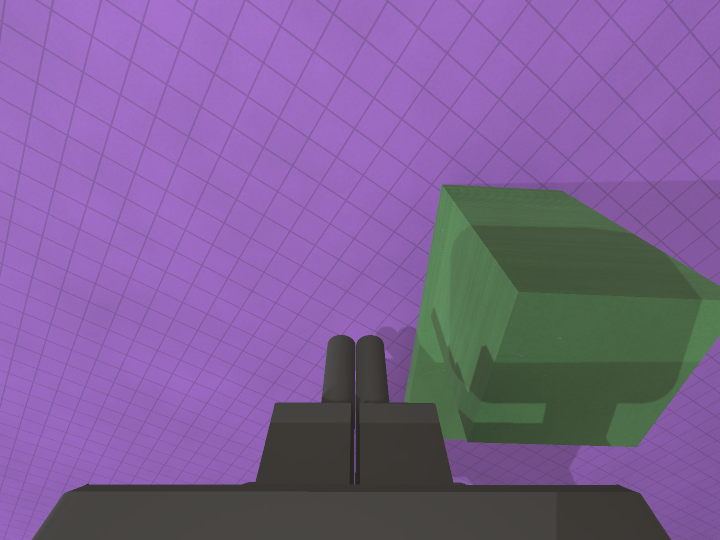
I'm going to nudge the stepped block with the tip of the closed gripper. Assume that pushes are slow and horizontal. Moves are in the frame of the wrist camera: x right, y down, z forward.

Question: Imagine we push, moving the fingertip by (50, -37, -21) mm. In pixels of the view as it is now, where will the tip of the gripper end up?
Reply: (536, 230)

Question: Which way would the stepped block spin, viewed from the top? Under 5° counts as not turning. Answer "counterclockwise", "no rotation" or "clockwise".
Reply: clockwise
